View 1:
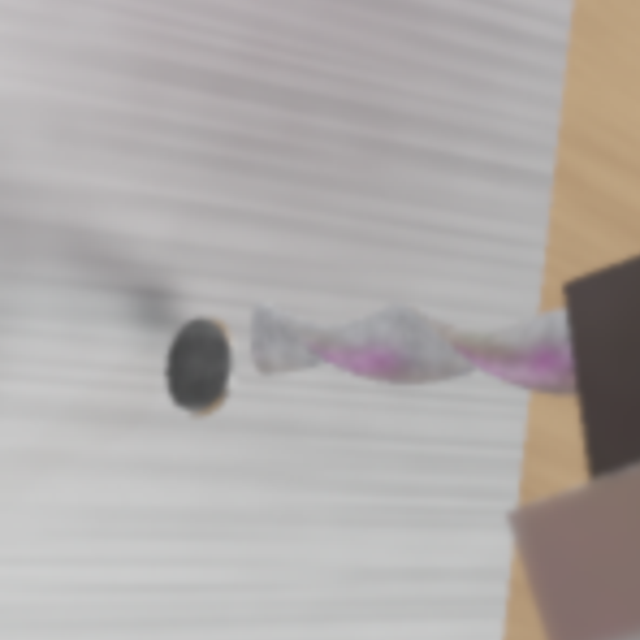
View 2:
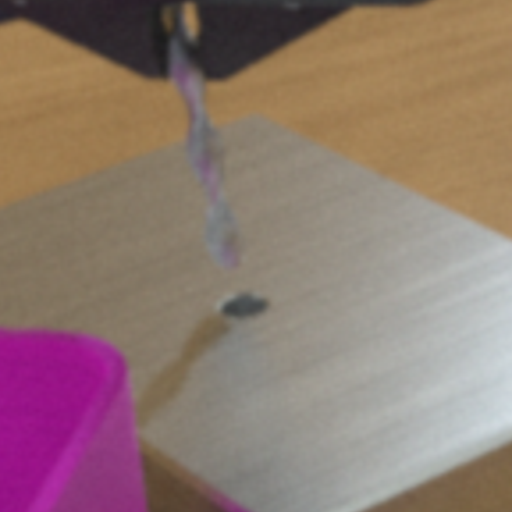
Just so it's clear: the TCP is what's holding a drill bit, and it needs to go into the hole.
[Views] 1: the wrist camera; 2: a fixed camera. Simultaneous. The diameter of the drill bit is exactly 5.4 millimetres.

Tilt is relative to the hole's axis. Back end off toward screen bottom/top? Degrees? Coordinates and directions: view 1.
Toward screen top, 7°
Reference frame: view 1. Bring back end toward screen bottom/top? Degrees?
Toward screen bottom, 7°
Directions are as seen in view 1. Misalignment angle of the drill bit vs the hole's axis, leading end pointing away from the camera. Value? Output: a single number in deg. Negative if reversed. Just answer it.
3
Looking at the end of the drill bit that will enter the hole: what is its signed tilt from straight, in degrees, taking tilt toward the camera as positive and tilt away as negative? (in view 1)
-3°
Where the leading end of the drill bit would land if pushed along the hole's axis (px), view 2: (232,297)
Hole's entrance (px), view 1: (202,366)
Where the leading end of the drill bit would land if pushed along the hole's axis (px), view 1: (209,326)
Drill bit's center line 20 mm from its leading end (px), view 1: (478,348)
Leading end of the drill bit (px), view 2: (229,264)
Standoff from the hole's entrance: 6 mm
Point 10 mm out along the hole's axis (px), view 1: (299,390)
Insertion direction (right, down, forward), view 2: [0.08, 0.91, 0.40]
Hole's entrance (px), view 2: (243,305)
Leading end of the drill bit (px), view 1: (261,338)
